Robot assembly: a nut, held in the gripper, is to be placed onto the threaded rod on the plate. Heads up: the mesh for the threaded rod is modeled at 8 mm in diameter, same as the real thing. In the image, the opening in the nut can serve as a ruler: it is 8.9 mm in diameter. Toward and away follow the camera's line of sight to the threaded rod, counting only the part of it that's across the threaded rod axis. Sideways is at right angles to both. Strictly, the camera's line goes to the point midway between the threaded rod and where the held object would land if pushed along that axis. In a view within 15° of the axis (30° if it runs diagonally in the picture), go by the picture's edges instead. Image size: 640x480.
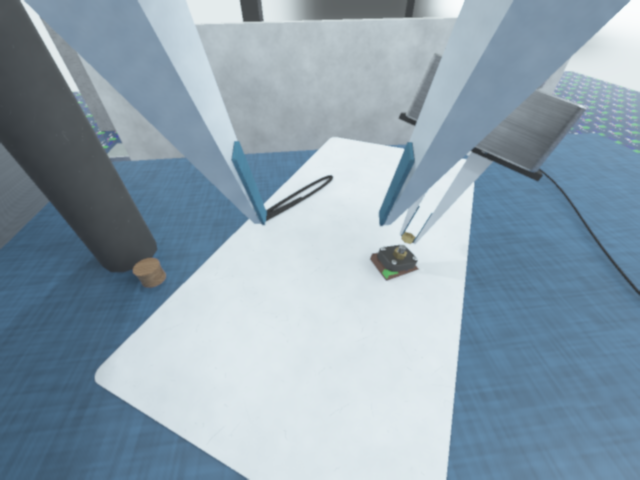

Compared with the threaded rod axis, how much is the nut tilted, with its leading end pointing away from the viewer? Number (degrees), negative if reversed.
2
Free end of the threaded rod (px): (403, 246)
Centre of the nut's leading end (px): (406, 240)
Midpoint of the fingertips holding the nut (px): (407, 239)
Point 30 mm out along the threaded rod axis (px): (413, 225)
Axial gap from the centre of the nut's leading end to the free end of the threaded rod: 9 mm
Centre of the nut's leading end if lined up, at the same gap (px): (406, 240)
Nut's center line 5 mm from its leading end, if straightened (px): (408, 236)
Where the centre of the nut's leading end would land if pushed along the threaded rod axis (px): (404, 246)
